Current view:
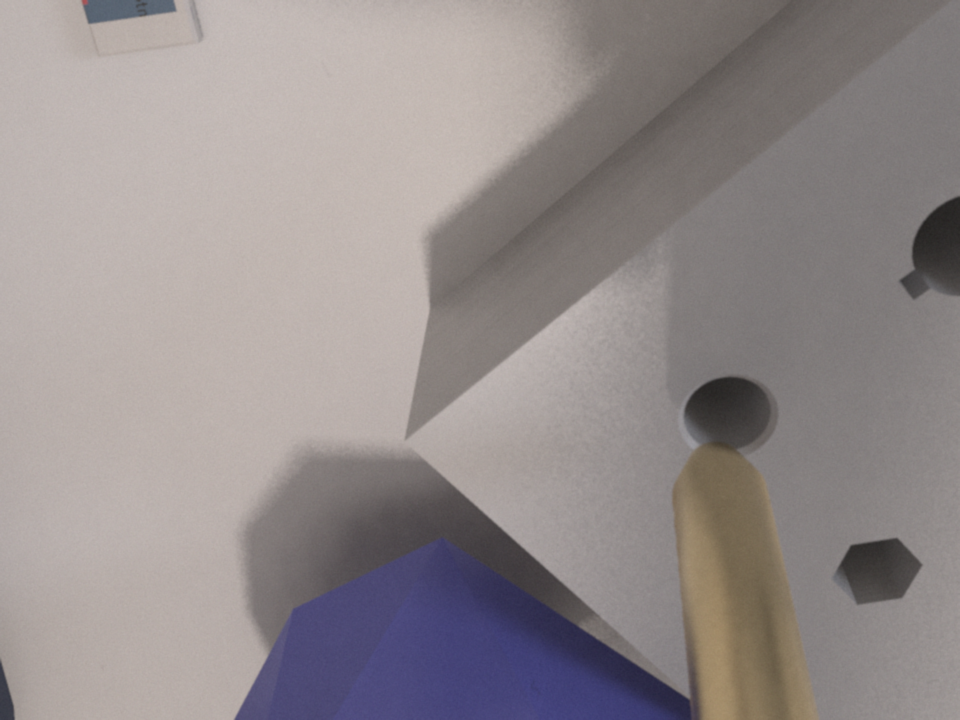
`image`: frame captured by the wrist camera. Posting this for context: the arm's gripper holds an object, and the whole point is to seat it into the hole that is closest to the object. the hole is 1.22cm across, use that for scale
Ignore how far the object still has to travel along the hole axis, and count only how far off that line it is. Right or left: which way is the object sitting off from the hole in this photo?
left

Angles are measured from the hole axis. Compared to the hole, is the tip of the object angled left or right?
Right.
